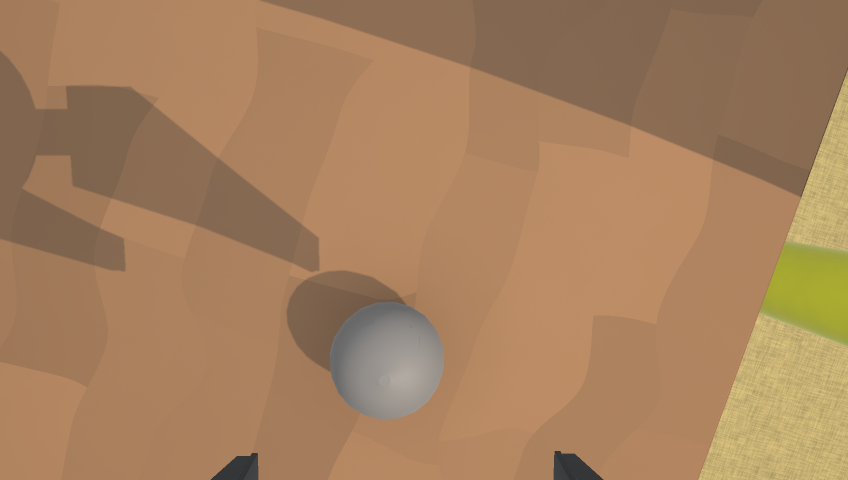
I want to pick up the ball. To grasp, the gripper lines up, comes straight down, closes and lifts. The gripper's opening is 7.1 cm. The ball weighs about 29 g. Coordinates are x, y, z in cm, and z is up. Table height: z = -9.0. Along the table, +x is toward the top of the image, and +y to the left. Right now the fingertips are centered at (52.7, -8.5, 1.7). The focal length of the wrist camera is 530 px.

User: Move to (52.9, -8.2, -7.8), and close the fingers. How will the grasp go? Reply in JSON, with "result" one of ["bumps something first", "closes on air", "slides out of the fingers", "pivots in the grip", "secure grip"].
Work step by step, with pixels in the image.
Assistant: Open fingertips: (317, 345) and (486, 345)
Their height above the table: 1.2 cm
Way in: clear.
The fingers overlap it by 3.4 cm from their tips.
Width at the pads: 4.5 cm
Once gripped, the pads press on it head-on.
Weight: about 29 g
Center of mass: (387, 359), 0.2 cm horizontally from the middle of where it's gripped
The pads can hold that.
Answer: {"result": "secure grip"}

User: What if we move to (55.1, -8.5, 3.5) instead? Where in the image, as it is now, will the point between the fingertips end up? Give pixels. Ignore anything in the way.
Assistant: (406, 411)
